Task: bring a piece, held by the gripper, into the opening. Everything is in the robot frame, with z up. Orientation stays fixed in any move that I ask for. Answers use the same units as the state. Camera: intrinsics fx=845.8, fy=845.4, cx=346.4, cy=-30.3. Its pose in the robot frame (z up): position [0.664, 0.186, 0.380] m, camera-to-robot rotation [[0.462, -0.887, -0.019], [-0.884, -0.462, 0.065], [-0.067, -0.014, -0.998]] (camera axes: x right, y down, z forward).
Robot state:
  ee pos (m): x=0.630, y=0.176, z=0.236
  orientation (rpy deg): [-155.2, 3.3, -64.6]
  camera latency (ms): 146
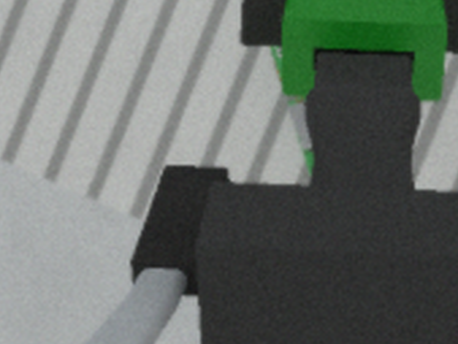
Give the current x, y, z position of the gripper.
x=0.630, y=0.176, z=0.236
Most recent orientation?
[-155.2, 3.3, -64.6]
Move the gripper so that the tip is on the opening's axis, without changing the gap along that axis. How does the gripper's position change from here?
x=0.000, y=0.000, z=0.000
